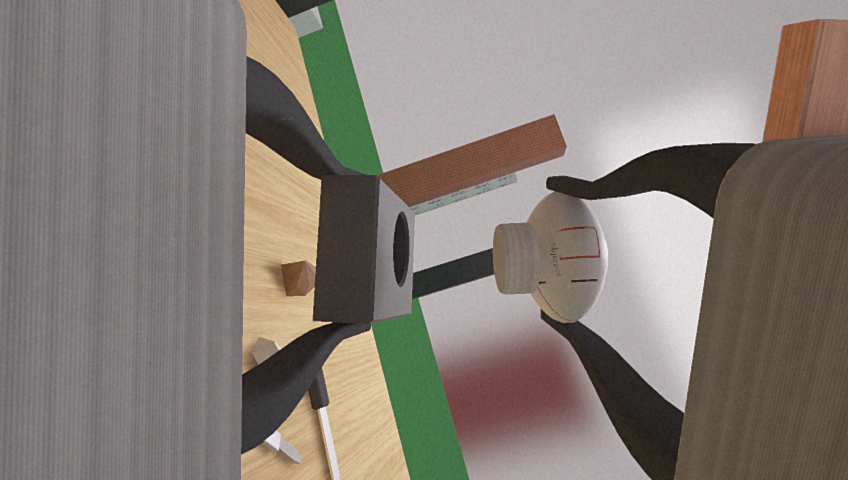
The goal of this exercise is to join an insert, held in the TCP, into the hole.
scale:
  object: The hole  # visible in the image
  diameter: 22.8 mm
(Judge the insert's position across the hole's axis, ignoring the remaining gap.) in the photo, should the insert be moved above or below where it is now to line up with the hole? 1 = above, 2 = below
1
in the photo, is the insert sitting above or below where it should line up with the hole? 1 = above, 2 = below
2
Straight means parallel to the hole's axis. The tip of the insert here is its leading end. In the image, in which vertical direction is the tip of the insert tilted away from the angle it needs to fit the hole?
Down
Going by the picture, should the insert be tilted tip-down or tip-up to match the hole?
tip-up
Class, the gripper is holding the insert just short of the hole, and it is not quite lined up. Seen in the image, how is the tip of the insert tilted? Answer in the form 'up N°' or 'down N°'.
down 4°
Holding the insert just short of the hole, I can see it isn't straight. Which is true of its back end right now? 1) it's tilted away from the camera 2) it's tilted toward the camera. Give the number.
1
